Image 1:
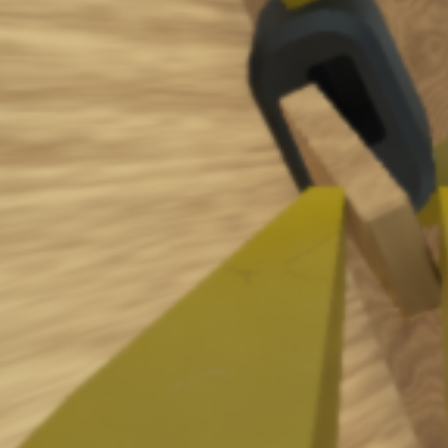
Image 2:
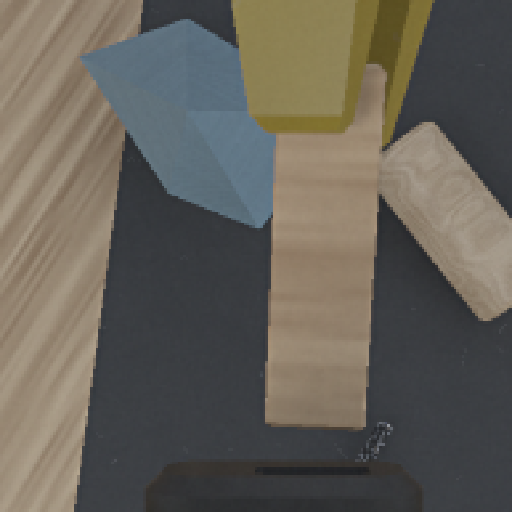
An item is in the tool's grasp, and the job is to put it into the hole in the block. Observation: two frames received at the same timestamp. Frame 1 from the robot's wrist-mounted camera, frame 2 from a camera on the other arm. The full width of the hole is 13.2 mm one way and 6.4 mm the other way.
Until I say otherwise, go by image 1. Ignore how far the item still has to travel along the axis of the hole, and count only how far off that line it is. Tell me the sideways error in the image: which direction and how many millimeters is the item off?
Left, 4.1 mm
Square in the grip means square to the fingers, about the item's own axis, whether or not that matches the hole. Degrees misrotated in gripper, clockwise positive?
-22.3°
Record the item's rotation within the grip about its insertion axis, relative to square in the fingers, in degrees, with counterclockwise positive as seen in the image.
+22.3°
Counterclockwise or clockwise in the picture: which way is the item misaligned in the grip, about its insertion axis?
counterclockwise
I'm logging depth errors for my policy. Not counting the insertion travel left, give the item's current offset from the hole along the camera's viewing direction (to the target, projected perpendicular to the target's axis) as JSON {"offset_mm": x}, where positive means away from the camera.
{"offset_mm": 1.6}
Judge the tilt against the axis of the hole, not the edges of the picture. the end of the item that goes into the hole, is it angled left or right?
left
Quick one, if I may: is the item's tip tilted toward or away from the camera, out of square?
Away
